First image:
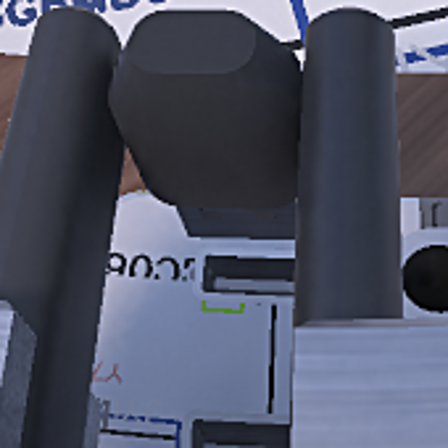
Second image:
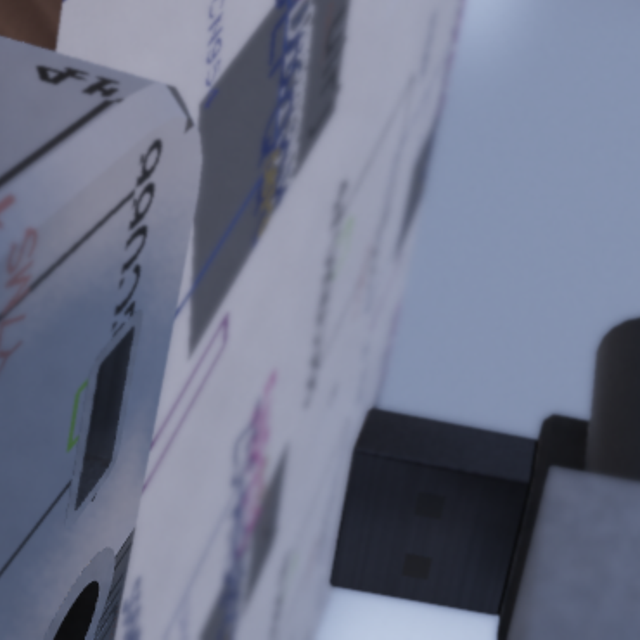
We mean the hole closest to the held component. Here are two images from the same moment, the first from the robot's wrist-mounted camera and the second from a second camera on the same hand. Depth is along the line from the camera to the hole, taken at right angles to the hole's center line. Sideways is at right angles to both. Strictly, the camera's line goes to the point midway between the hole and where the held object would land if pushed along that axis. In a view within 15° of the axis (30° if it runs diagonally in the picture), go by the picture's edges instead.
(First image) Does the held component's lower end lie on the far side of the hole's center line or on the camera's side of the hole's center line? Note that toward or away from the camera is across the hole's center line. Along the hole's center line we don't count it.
Camera's side
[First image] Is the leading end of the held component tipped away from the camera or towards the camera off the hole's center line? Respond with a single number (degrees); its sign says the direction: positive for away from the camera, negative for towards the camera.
-3
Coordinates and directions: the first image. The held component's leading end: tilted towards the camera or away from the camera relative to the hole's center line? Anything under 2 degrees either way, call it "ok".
Towards
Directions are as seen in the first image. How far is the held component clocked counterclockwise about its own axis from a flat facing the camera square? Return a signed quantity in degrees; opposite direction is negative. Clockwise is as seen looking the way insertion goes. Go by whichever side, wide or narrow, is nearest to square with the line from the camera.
-20
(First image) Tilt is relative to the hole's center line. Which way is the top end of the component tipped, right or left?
It's tipped left.
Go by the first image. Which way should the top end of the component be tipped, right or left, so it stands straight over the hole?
It should be tipped right.
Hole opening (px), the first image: [255, 276]
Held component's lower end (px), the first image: [247, 220]
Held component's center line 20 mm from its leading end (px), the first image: [214, 117]
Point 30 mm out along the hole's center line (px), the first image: [230, 159]
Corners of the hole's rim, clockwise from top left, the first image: [204, 254], [309, 259], [308, 297], [201, 292]
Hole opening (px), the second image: [104, 417]
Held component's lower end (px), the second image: [347, 496]
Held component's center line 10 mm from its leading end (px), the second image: [491, 522]
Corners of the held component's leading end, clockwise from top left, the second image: [369, 403], [344, 538], [326, 589], [351, 449]
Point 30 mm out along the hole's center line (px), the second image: [528, 531]
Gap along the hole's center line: 1.74 cm
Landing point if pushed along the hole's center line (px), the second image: [99, 429]
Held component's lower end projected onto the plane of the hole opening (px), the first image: [260, 280]
